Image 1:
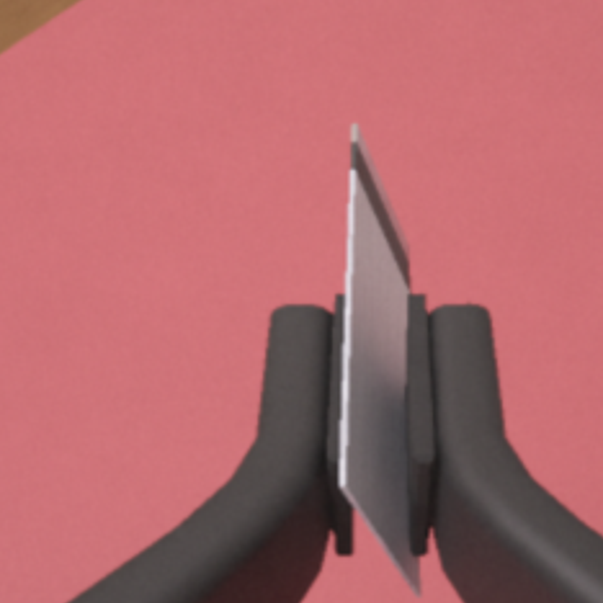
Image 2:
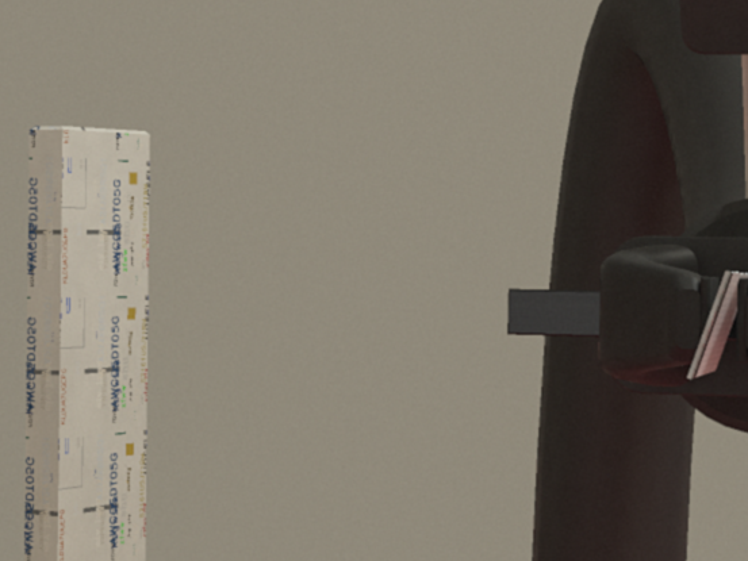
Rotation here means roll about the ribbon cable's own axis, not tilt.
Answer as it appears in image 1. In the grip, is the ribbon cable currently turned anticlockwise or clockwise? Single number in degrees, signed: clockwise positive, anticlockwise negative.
-19
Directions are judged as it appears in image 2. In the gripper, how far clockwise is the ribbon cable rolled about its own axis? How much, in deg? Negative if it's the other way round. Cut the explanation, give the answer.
19
